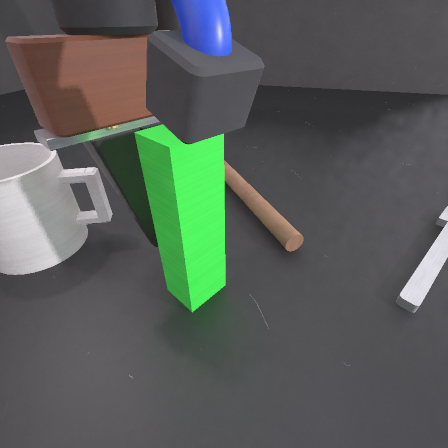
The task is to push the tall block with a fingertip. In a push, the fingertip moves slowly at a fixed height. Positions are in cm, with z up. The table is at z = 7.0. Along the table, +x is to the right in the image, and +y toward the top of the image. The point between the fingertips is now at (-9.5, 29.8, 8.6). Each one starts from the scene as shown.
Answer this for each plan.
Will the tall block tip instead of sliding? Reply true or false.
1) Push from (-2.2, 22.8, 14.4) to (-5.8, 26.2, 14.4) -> true
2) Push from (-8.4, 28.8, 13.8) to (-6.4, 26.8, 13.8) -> true
